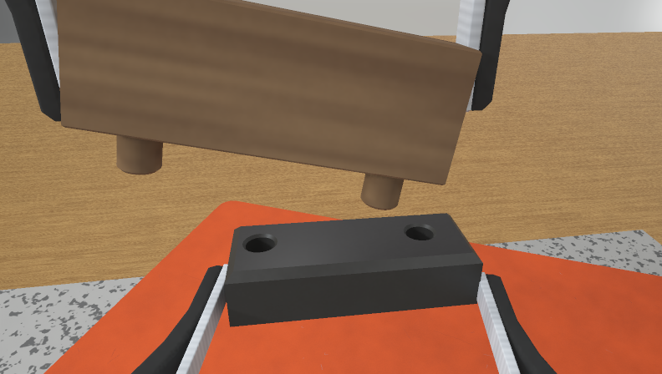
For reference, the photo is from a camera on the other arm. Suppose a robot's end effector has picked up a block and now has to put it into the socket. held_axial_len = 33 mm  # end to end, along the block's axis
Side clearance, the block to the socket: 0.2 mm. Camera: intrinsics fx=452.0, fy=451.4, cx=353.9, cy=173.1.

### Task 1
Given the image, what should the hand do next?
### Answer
Tilt the block's rear end 10.6 degrees left and 2.5 degrees to the near side, pivoting on its leading end. Twist it 4.6 degrees counterclockwise, as seen from its rear end. Shift the block 17.7 mm right and 29.9 mm to the far side. Then guide it straight in.
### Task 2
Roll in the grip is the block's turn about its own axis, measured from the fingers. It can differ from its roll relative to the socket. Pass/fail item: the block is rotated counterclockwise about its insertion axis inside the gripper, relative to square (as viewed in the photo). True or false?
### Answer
False
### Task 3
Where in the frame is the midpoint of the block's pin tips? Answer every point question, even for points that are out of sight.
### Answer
(263, 186)
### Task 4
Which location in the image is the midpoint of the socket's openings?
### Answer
(341, 237)
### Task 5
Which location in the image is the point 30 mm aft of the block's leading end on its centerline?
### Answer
(283, 27)
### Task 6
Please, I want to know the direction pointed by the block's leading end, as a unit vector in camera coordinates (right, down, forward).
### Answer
[-0.19, 0.92, 0.34]
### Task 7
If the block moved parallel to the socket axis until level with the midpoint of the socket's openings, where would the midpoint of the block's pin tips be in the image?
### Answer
(273, 312)
